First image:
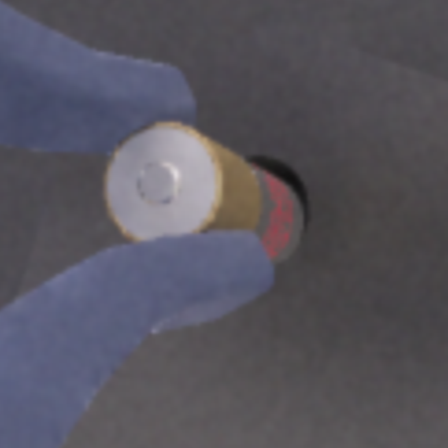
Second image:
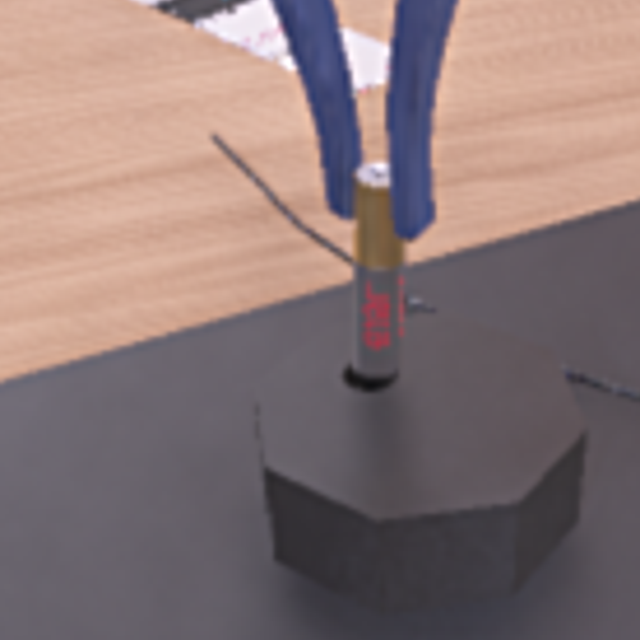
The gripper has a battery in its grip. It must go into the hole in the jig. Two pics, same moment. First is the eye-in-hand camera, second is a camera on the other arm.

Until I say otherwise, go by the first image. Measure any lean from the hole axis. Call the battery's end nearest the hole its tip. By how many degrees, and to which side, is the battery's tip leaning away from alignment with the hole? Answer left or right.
3.9 degrees, left
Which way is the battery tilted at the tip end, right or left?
Left
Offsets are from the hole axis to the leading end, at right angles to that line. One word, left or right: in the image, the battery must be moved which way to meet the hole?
left
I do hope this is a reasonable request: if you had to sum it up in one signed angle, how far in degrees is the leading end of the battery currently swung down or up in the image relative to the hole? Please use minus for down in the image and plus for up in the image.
-2.0°
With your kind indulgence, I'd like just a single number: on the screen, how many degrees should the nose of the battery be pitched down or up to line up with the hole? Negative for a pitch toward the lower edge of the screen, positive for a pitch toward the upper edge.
+2.0°
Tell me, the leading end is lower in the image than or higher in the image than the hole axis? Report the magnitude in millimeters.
lower, 1.5 mm
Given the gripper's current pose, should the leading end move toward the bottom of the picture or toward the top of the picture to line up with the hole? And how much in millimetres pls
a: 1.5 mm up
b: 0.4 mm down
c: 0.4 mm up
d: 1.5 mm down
a
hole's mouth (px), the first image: [258, 209]
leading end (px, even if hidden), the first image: [258, 221]
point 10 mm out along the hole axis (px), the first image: [234, 205]
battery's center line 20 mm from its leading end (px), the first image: [221, 207]
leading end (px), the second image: [376, 365]
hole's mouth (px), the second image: [369, 374]
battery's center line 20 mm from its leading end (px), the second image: [378, 282]
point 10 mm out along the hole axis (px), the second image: [368, 336]
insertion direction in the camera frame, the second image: [0.01, 0.75, 0.66]
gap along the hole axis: 3.2 mm
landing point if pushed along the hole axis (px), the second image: [376, 377]
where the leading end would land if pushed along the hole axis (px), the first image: [265, 222]
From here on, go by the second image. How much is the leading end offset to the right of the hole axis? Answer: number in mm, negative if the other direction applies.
1.5
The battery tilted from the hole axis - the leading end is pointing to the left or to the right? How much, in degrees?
left, 2.6°
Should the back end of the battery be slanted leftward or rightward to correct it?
It should be slanted leftward.
